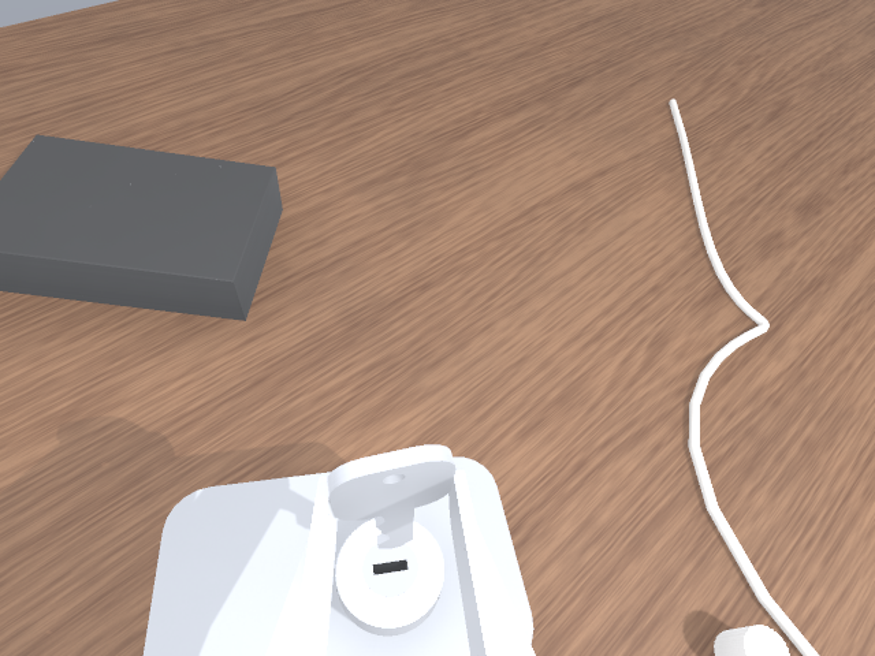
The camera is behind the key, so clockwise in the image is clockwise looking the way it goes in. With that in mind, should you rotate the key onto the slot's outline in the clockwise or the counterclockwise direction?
Rotate it in the clockwise direction.

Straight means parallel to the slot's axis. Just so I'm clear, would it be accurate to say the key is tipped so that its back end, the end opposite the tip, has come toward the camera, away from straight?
Yes

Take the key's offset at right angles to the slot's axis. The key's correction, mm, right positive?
-0.6 mm

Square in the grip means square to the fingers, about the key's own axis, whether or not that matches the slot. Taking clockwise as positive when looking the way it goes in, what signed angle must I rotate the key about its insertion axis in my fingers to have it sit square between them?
9.6°

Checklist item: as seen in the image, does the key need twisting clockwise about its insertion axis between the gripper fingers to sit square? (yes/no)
Yes

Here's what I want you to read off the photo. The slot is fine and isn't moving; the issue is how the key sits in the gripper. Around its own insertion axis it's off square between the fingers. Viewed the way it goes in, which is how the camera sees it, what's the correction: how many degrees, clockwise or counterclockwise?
9.6 degrees clockwise

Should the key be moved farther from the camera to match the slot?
No

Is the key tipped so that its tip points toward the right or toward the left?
Its tip points toward the right.

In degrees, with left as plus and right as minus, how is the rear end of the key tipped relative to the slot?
+1.7°
